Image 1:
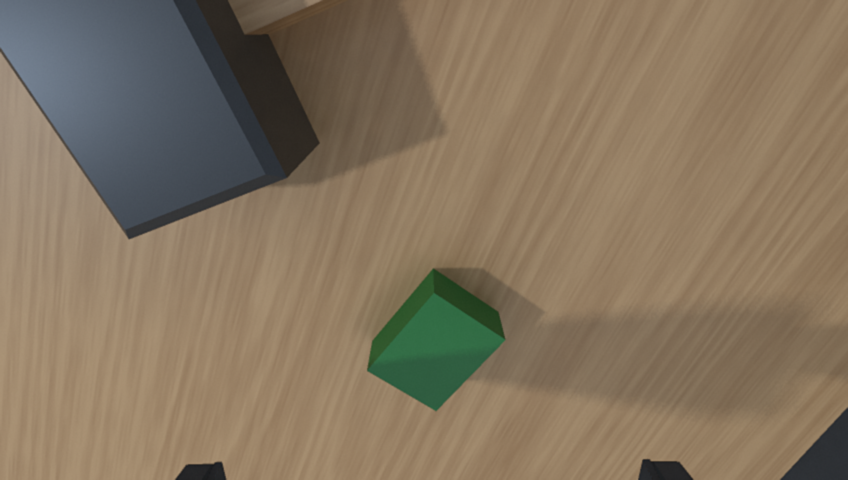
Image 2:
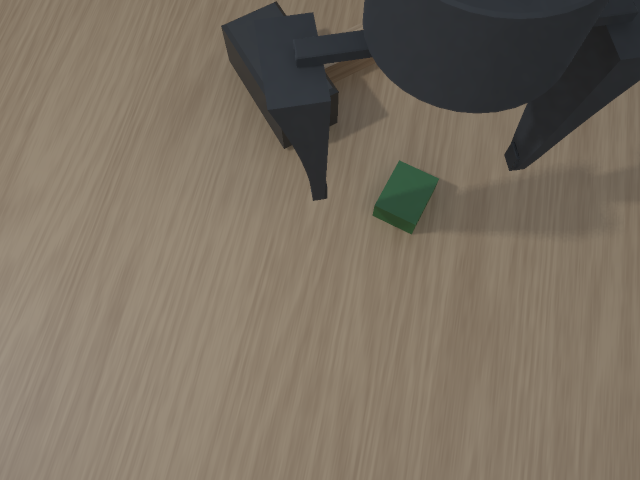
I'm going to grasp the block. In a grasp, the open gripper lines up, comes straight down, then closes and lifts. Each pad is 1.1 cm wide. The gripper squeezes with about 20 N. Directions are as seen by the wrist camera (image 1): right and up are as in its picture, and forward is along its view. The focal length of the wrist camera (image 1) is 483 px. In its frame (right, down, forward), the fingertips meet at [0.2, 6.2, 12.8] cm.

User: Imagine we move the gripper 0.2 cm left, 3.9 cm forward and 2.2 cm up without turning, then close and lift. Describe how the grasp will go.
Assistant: It's held firmly, and lifts cleanly.

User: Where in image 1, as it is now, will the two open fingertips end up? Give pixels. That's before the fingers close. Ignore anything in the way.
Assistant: [268, 357] and [583, 355]

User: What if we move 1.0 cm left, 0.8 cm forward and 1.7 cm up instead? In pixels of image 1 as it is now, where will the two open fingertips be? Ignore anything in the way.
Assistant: [201, 403] and [588, 400]

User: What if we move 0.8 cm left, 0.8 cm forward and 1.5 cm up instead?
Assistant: [208, 409] and [596, 407]

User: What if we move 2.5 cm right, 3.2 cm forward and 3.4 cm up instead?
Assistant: [341, 326] and [671, 323]
